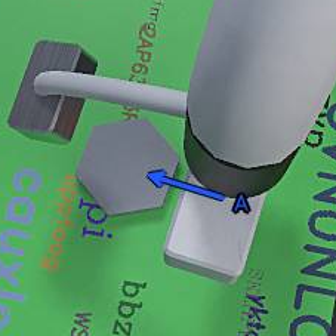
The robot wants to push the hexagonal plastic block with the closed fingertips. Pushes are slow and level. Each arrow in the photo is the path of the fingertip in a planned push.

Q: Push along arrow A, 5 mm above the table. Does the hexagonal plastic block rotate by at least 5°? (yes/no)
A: no
